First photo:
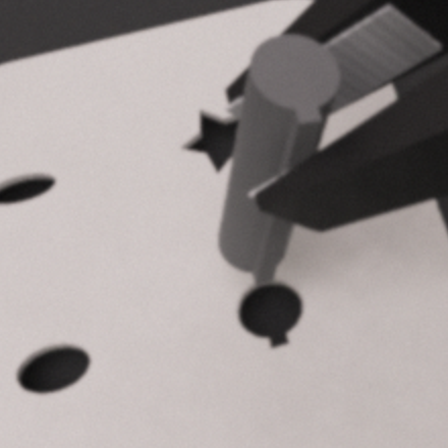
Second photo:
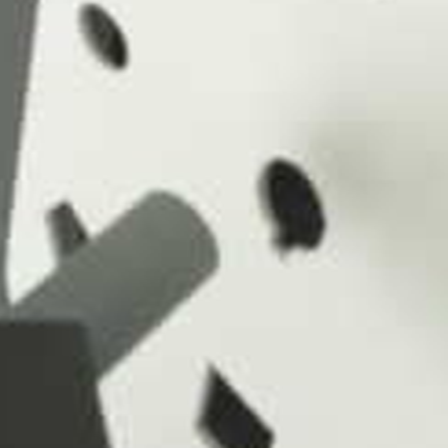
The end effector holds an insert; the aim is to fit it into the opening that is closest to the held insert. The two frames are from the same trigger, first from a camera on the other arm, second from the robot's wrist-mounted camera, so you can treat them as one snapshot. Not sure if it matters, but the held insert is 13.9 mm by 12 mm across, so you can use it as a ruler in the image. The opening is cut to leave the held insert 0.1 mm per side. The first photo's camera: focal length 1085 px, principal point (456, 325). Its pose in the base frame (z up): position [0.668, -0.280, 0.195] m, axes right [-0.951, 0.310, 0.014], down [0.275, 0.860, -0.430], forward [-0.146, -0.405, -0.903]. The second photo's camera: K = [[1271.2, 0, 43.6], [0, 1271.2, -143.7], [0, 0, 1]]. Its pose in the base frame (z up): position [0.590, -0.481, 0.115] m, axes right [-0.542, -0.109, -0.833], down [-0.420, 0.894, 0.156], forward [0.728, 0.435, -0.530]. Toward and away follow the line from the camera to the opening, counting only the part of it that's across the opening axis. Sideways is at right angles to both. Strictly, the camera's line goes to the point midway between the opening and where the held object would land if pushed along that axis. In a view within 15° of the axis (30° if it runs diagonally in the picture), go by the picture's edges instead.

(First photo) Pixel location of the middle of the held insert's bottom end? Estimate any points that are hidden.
(252, 242)
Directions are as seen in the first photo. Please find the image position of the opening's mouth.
(269, 308)
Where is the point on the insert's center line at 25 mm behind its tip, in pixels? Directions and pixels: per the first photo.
(271, 168)
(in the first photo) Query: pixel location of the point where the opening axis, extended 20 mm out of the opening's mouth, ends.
(253, 255)
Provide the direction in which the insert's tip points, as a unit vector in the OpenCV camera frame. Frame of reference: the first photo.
[-0.28, 0.38, 0.88]
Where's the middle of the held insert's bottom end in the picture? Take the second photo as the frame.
(178, 234)
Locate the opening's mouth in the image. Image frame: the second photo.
(288, 206)
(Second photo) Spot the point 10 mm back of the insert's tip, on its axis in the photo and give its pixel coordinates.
(122, 283)
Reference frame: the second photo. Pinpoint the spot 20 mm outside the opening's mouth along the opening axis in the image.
(163, 257)
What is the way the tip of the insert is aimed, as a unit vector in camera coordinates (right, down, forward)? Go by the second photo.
[0.68, -0.35, 0.64]
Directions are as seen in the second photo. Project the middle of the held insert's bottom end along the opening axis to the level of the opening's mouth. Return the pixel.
(296, 187)
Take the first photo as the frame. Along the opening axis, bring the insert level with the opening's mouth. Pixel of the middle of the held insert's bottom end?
(268, 292)
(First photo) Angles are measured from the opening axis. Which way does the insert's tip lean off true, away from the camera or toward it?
Away
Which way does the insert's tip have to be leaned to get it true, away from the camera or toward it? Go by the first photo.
Toward
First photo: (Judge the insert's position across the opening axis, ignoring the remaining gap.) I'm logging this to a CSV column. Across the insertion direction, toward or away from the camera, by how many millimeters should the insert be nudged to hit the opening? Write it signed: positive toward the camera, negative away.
3.4
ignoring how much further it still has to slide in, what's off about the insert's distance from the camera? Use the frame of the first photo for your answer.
it's too far
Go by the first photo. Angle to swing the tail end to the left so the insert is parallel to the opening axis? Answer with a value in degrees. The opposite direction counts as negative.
+14
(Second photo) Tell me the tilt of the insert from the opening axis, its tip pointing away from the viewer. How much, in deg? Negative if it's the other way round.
+4
